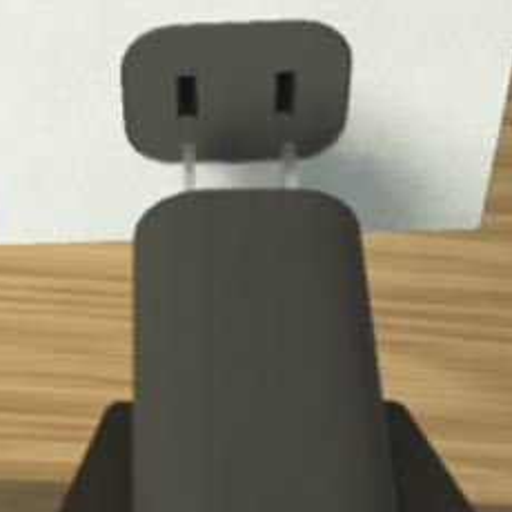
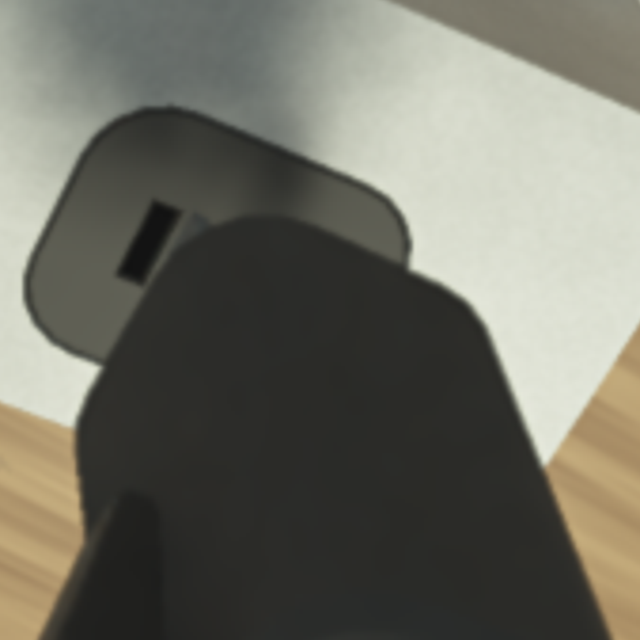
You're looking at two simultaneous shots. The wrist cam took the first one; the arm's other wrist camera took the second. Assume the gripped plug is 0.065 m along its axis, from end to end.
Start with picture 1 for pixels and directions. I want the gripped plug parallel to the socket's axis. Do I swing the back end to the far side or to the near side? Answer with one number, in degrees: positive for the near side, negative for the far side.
0.0
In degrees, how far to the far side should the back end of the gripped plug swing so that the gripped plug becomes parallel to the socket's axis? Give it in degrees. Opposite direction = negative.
0.0
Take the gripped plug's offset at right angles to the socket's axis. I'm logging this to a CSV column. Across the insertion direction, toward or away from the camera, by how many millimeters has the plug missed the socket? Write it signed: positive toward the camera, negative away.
-4
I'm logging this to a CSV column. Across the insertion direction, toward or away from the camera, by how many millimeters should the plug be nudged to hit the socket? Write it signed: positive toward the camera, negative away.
4
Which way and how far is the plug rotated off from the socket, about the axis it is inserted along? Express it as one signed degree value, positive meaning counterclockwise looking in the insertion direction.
-2.3°
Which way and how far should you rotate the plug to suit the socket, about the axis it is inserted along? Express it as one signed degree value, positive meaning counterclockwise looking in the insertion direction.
+2.3°
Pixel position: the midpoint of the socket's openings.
(235, 96)
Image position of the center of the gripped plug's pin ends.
(237, 159)
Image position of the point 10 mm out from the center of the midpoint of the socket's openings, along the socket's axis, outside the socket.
(239, 149)
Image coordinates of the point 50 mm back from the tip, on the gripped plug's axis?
(257, 479)
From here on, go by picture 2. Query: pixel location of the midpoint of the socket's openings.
(217, 271)
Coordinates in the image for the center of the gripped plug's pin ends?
(251, 277)
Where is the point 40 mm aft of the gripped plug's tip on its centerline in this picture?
(324, 569)
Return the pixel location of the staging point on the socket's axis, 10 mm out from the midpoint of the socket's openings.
(231, 331)
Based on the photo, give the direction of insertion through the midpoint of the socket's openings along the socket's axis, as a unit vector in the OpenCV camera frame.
[-0.08, -0.58, 0.81]
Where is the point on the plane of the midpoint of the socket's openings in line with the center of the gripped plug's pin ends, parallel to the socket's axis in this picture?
(240, 232)
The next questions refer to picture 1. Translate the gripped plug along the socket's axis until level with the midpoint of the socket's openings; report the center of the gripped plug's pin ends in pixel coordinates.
(234, 119)
